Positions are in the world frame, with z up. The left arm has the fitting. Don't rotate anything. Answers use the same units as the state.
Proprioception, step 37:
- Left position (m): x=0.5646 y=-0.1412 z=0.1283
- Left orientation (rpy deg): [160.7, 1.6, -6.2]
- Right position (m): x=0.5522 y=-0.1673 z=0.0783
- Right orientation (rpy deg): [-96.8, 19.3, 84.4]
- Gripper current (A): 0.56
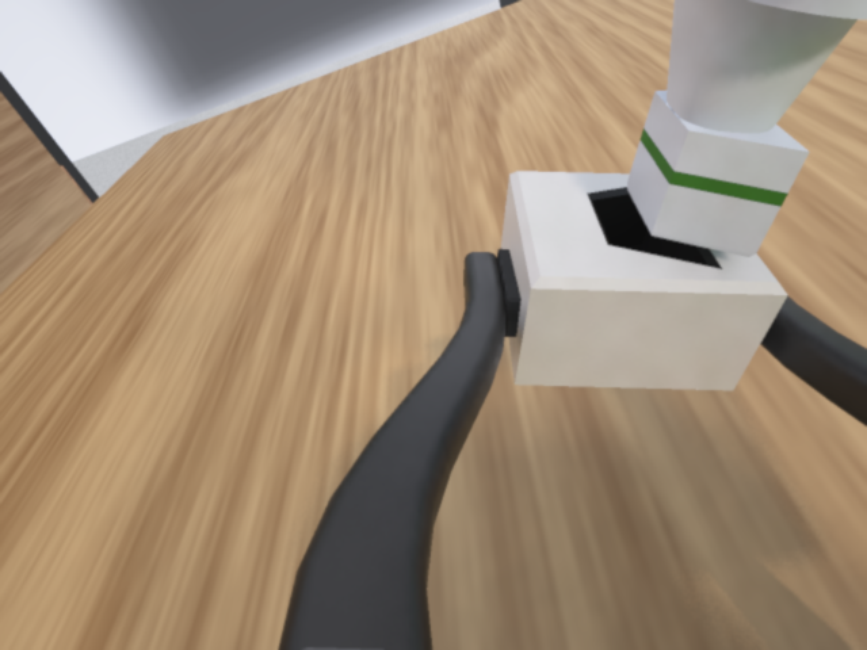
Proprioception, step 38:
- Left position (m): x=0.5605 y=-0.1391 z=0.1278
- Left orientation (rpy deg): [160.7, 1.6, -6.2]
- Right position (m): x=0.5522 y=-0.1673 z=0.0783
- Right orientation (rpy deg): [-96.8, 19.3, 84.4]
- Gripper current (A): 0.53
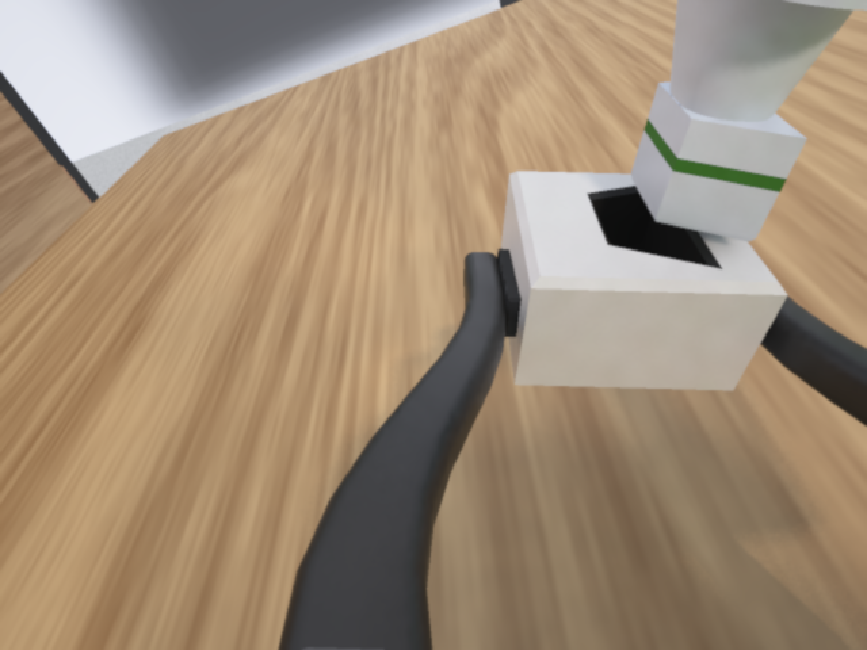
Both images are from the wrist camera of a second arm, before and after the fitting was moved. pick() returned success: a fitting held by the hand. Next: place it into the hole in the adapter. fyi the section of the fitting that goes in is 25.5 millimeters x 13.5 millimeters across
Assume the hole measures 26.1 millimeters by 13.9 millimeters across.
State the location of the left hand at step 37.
x=0.5646 y=-0.1412 z=0.1283

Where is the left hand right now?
x=0.5605 y=-0.1391 z=0.1278

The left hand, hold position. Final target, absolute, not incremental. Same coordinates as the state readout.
x=0.5605 y=-0.1391 z=0.1278
